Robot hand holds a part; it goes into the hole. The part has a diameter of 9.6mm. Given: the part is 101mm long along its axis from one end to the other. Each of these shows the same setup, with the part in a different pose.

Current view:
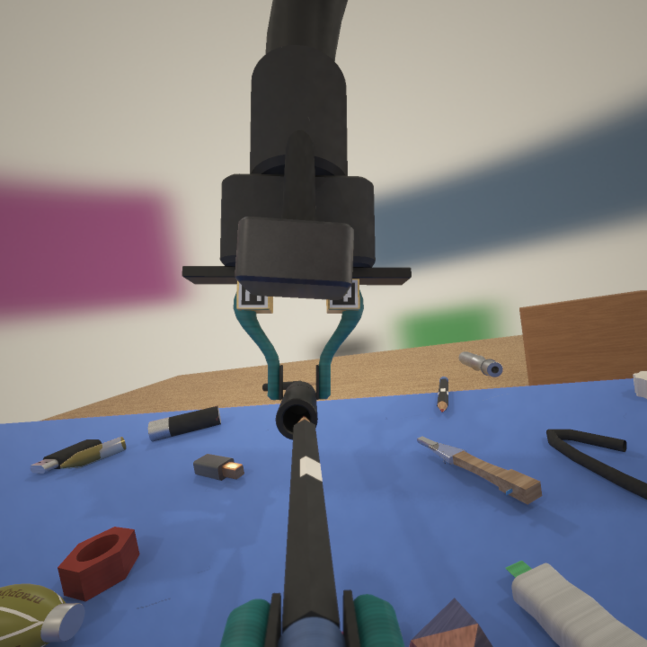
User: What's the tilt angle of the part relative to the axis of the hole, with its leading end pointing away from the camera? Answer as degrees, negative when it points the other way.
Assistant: -3

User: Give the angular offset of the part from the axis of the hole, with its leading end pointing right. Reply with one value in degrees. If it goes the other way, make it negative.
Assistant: -2

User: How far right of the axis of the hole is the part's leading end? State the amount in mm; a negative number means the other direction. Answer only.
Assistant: 3.1

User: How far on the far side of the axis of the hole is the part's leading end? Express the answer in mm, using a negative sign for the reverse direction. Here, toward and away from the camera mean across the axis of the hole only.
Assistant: -1.7

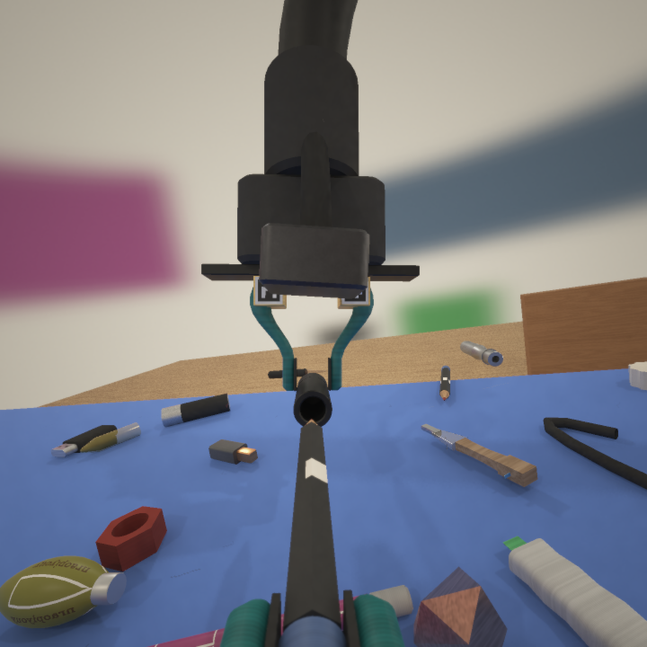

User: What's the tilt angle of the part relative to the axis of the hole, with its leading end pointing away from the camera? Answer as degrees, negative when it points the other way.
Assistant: 0

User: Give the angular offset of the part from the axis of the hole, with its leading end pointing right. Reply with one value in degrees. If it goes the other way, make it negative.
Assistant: 0

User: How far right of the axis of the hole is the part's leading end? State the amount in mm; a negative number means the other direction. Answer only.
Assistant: -0.6

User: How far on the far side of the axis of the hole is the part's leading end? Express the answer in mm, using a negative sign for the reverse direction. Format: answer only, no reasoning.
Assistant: 0.8

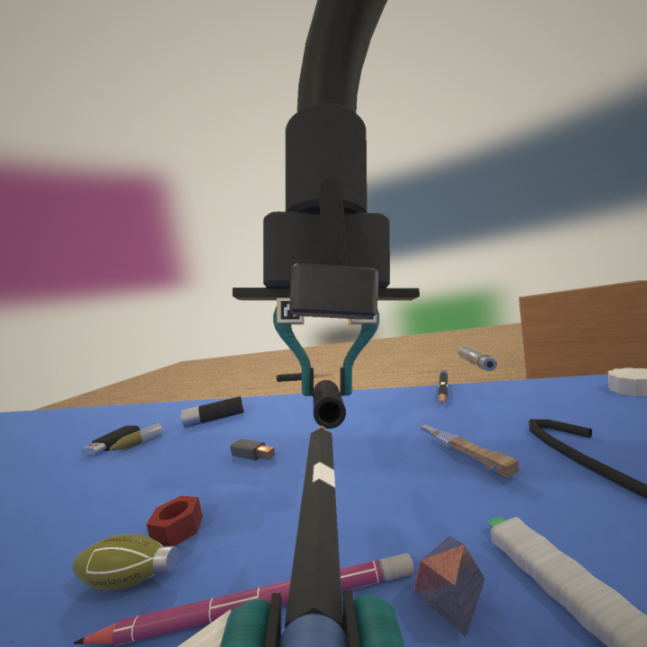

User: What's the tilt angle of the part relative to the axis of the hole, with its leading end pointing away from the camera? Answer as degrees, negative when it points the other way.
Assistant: 2

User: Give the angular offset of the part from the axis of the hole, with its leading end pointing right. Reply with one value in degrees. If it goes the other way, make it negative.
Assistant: 2

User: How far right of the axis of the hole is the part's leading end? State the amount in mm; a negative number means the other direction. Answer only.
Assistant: -4.8

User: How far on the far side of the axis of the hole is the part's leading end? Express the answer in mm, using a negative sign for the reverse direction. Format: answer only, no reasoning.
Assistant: -7.5

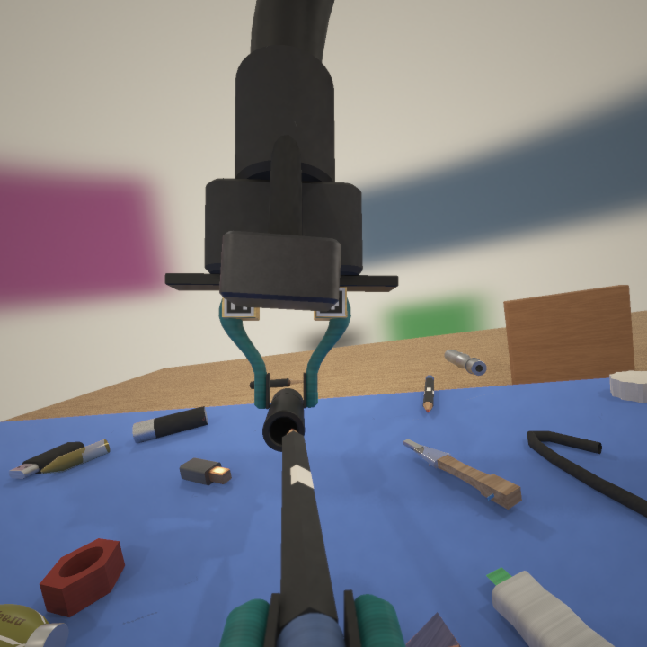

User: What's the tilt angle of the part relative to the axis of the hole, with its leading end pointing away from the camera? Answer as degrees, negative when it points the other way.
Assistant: 2

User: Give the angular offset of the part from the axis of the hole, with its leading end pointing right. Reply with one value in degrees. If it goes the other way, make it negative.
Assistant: -3

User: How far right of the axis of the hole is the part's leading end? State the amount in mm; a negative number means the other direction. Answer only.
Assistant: 3.6

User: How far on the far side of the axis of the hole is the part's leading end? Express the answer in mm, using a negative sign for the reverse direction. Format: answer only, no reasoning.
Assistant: -1.6

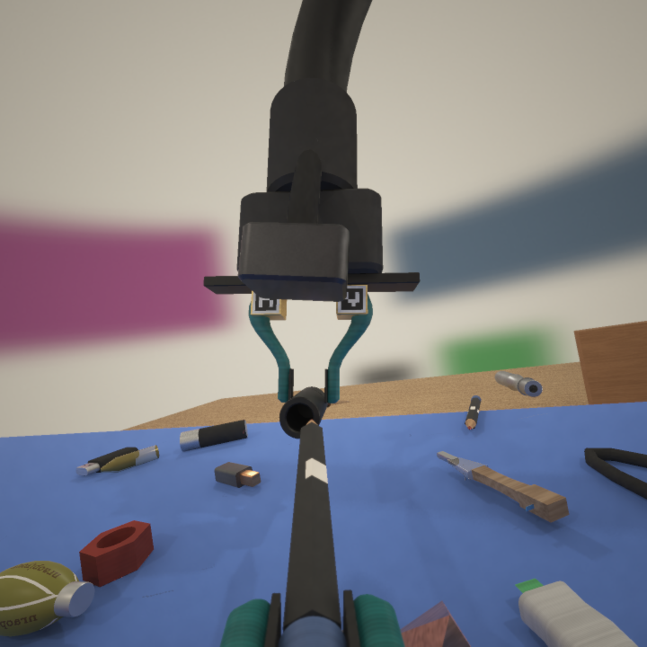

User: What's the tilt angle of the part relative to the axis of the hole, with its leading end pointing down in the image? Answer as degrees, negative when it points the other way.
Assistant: -7

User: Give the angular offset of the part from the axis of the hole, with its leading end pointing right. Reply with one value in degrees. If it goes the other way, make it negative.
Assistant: -7

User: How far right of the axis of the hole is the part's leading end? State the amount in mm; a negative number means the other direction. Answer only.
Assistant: 5.8

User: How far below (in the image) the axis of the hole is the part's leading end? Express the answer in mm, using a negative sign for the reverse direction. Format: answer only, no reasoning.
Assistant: 0.4

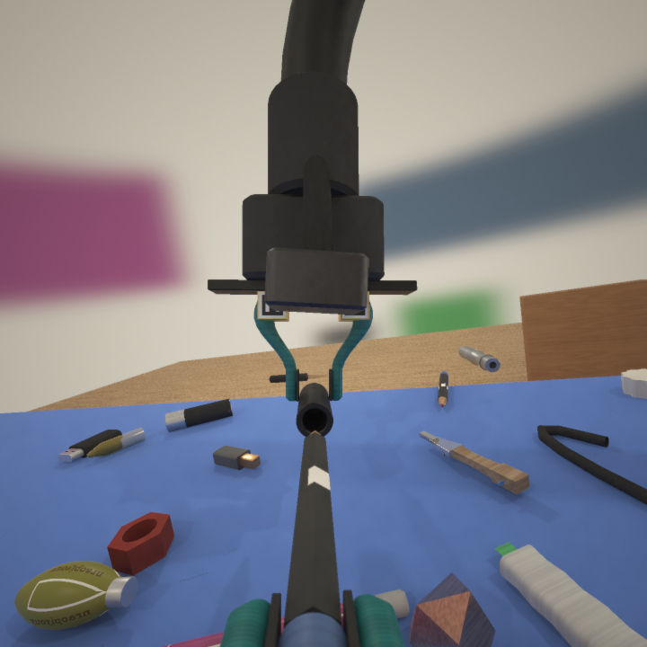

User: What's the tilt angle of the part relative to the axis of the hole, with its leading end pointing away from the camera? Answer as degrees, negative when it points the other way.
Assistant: 3

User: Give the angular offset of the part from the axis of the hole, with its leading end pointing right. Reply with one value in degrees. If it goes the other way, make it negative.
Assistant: 1

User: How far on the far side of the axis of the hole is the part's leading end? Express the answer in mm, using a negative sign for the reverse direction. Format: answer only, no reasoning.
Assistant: -1.9
